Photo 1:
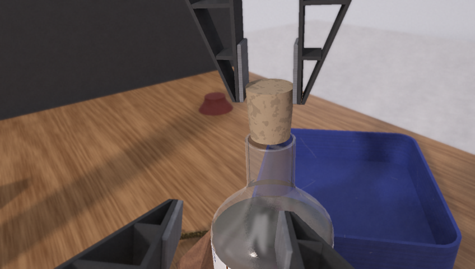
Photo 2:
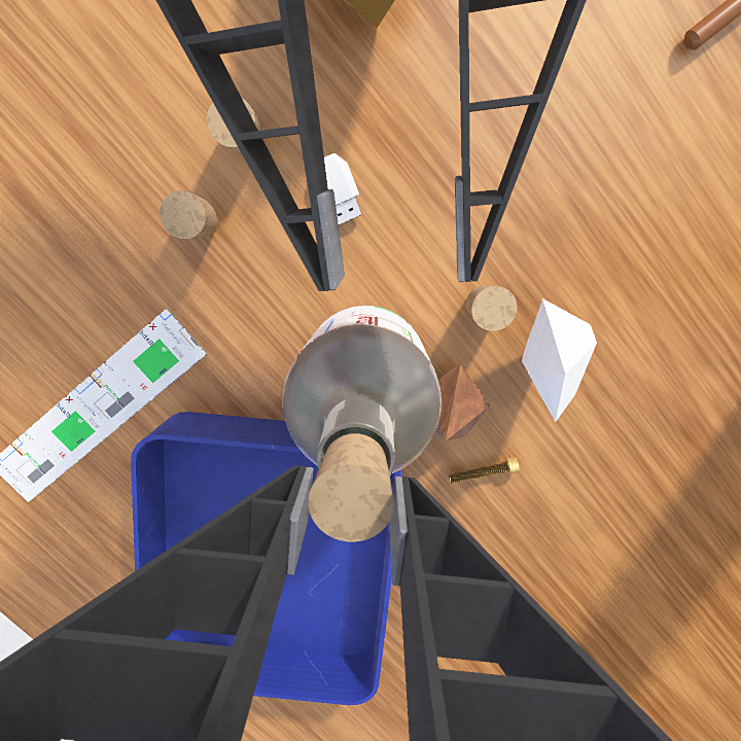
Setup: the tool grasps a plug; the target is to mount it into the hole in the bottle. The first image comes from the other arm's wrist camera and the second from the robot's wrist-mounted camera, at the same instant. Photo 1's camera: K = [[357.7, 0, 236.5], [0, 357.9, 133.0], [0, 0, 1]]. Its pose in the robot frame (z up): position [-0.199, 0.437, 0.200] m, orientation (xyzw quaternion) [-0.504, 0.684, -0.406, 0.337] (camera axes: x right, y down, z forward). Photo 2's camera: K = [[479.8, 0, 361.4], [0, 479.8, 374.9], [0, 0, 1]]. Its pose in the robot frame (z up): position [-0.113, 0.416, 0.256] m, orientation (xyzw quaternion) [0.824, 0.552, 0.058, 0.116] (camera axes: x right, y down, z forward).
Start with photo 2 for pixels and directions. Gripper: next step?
It's lined up and straight, so guide it straight in.
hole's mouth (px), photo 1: [270, 138]
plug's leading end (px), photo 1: [270, 135]
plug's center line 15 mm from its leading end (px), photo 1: [269, 105]
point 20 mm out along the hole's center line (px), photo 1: [269, 98]
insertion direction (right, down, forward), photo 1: [0.05, 0.90, 0.44]
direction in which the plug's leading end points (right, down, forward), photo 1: [0.05, 0.89, 0.45]
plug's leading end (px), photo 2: [355, 462]
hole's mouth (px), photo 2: [355, 459]
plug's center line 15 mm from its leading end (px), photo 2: [352, 486]
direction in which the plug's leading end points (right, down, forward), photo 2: [0.03, -0.25, 0.97]
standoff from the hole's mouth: 2 mm
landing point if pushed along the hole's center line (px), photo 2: [355, 460]
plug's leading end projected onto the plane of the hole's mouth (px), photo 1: [270, 138]
